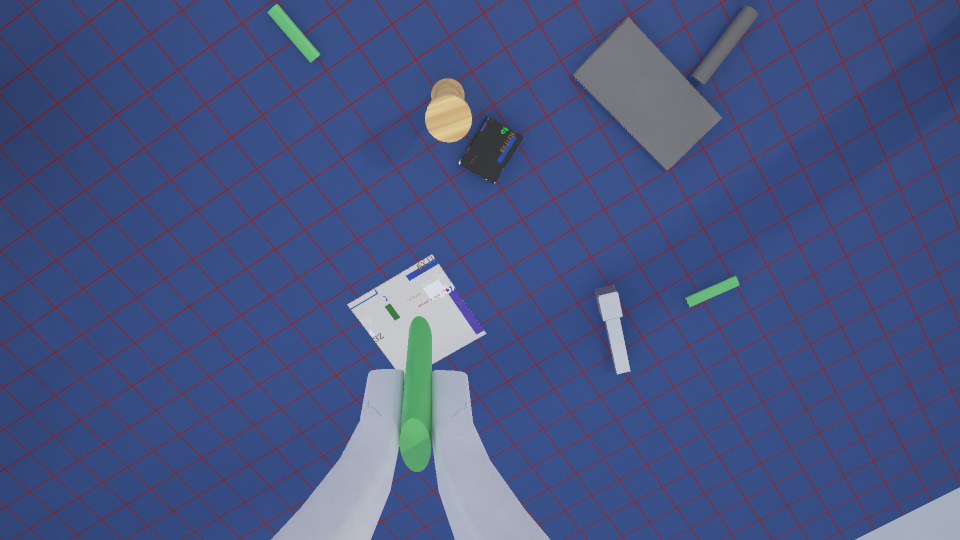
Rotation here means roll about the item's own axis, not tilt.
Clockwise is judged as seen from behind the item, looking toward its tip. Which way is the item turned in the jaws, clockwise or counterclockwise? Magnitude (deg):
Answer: Counterclockwise, 6 deg

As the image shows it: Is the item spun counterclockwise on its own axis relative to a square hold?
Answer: Yes
